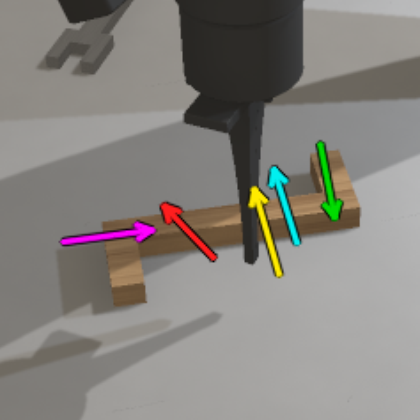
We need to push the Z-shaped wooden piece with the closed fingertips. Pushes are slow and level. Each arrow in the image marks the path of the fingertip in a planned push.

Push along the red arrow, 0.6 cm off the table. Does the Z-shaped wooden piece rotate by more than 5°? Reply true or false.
true
